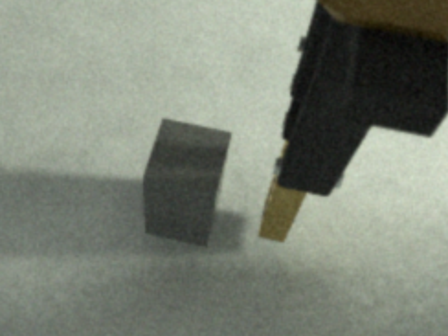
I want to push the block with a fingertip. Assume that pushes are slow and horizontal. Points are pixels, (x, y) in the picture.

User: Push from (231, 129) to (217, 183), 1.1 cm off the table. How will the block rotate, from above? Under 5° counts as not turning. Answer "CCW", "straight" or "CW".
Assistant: CW
